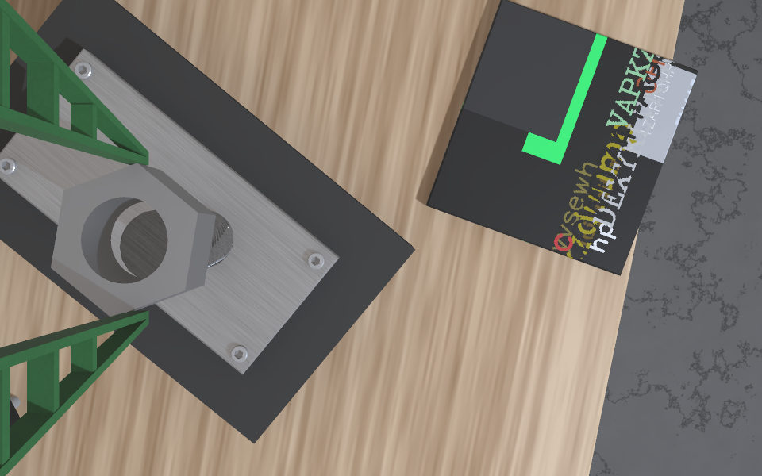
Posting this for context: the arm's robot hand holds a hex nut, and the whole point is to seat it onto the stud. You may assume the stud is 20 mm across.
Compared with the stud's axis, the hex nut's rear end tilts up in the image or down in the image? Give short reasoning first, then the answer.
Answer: Leading end at (150, 240)
10 mm back along its center line: (135, 240)
If it were straight, that would be at (135, 242)
The difference has a component of 1.9 px up in the image
At about 4.07 px/mm, that's 1.9 / 4.07 = 0.5 mm
Its rear end leans asin(0.5 / 10) = 3° that way, so its leading end points down in the image
So: up
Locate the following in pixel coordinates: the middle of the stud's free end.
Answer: (155, 247)
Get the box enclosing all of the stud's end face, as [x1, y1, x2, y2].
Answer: [121, 213, 189, 280]
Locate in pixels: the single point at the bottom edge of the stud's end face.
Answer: (161, 280)
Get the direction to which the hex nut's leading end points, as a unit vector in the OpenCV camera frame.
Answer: [0.00, 0.00, 1.00]
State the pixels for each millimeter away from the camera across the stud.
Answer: 3.8
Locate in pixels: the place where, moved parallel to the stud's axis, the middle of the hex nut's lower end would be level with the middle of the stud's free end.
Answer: (153, 239)
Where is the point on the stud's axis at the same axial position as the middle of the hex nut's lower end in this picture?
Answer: (151, 247)
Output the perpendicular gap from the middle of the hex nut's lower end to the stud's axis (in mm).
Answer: 2.1 mm
